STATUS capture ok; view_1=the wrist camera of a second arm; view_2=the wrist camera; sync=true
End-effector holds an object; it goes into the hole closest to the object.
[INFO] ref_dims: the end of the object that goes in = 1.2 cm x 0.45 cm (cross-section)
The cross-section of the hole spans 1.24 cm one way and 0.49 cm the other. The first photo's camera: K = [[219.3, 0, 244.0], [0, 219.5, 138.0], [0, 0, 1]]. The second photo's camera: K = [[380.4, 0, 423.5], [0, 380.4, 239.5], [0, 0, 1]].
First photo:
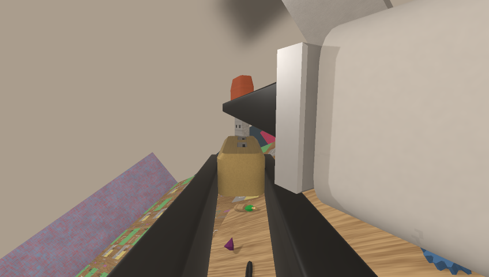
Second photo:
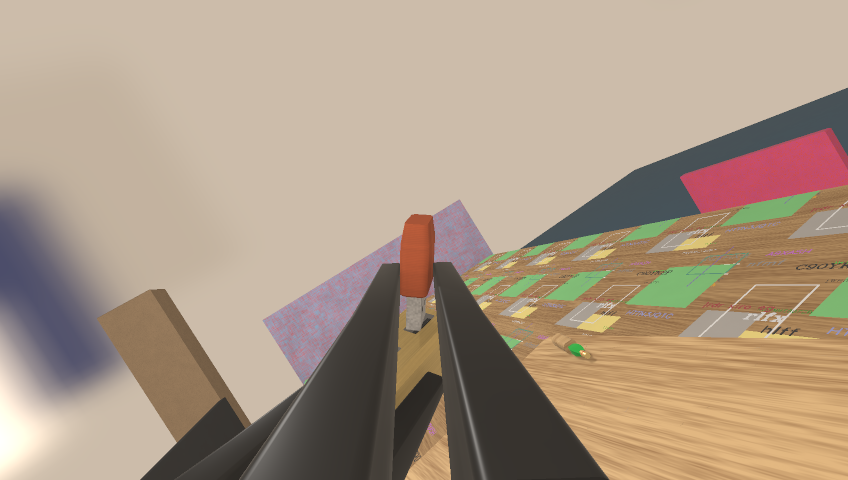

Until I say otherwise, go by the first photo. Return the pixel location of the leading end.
(241, 136)
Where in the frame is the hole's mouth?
(241, 138)
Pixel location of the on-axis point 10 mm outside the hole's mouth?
(241, 121)
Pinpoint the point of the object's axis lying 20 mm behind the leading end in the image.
(241, 101)
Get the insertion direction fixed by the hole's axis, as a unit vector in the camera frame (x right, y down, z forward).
[0.00, 0.99, 0.16]
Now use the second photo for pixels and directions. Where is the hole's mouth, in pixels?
(419, 322)
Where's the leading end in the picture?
(416, 321)
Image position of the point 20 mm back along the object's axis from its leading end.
(417, 262)
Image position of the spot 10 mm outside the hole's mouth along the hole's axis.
(418, 295)
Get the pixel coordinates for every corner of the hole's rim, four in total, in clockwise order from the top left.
(402, 329), (422, 312), (435, 315), (416, 334)
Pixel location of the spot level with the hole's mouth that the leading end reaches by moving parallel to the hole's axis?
(416, 325)
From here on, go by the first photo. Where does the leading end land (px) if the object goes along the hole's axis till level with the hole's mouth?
(241, 138)
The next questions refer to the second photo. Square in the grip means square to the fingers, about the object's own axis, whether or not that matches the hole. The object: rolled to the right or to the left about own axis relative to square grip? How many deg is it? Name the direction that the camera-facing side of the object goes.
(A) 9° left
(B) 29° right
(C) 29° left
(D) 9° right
A
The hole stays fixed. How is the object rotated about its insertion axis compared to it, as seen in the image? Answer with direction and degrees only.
counterclockwise 22 degrees
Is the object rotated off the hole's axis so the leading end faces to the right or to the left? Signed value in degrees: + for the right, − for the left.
-3
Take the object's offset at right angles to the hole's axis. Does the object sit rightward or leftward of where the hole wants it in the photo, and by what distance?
Leftward, 1 mm
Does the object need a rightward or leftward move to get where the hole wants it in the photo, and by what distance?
Rightward, 1 mm
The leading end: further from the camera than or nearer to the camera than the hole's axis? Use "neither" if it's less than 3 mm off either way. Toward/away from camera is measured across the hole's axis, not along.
neither
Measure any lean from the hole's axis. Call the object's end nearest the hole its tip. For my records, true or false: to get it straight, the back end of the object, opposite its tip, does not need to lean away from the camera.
True
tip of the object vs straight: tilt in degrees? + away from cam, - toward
-4°
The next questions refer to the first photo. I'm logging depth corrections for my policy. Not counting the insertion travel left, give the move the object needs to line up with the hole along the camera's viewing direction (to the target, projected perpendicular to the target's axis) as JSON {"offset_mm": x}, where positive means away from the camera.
{"offset_mm": 2}
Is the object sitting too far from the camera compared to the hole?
No
